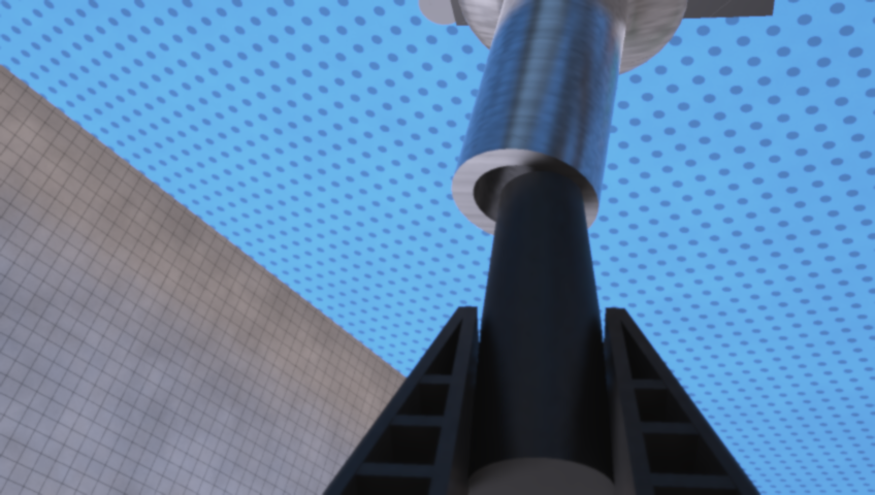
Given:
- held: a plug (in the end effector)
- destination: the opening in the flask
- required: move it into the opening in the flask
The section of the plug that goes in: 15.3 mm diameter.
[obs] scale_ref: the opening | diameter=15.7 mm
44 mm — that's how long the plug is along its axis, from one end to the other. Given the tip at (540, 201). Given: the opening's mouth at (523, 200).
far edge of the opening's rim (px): (517, 230)
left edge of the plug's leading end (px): (499, 197)
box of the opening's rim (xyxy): [473, 165, 575, 232]
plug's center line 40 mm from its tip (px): (540, 455)
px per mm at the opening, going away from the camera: 4.1
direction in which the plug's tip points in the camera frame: [0.08, -0.76, 0.65]
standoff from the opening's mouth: 2.4 mm
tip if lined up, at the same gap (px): (521, 212)
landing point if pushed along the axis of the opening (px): (543, 188)
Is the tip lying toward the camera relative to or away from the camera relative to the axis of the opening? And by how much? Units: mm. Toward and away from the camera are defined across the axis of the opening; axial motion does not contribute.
toward, 3.6 mm
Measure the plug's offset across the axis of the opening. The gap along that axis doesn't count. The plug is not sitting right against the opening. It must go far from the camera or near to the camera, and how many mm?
Far from the camera, by 3.6 mm.
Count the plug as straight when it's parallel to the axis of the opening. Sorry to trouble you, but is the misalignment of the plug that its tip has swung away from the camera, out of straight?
Yes
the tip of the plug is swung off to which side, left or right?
left
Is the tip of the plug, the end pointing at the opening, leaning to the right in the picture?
No
